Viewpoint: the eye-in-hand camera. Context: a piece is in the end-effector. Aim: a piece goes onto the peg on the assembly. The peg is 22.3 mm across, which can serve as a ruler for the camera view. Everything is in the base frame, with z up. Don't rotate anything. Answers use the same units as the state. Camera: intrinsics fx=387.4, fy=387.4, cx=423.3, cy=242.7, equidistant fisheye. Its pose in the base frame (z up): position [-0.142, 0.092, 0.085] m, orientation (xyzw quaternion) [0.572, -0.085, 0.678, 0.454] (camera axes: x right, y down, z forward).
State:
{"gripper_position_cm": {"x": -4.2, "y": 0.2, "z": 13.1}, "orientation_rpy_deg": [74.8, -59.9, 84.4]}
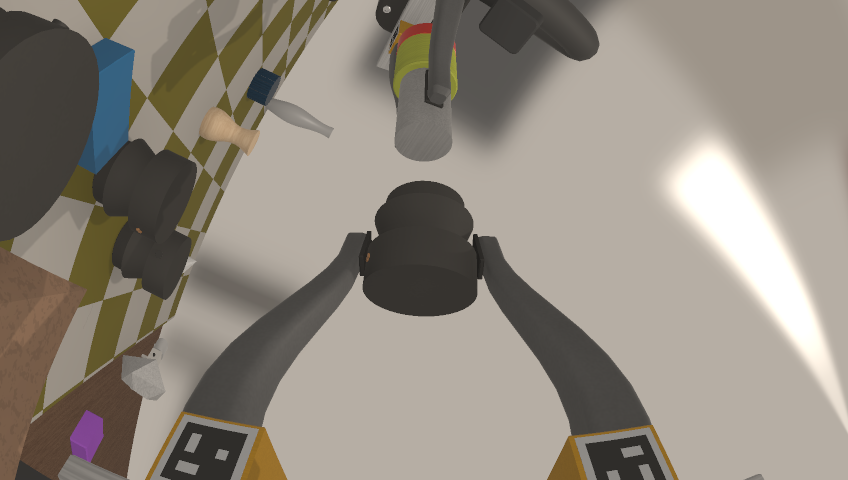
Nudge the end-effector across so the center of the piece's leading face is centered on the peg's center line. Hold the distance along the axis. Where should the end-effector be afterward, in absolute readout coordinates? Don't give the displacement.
{"x": -4.5, "y": 1.0, "z": 12.5}
